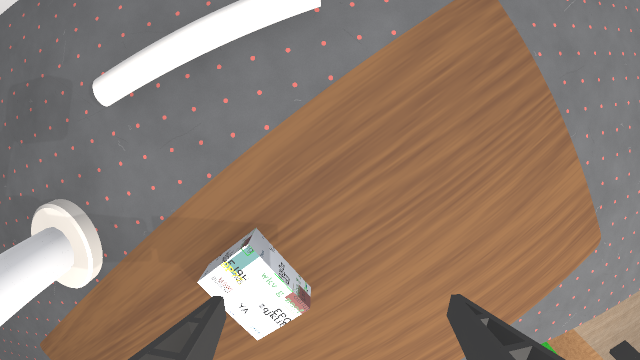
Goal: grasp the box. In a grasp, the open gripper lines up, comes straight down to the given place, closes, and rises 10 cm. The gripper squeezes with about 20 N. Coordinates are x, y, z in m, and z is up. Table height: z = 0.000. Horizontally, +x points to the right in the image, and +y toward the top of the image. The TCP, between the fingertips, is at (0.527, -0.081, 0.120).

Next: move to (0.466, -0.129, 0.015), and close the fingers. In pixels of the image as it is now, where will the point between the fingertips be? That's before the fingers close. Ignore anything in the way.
(253, 281)

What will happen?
It's held firmly, and lifts cleanly.

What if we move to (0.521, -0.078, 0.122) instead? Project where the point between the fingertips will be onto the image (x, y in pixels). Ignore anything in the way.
(324, 308)

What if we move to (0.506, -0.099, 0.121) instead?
(292, 344)

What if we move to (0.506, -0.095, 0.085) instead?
(296, 295)

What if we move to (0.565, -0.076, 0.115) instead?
(420, 292)

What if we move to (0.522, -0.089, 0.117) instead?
(326, 322)

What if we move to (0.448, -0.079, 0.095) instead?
(185, 274)

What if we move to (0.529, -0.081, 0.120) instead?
(342, 311)

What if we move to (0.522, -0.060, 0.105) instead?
(326, 255)
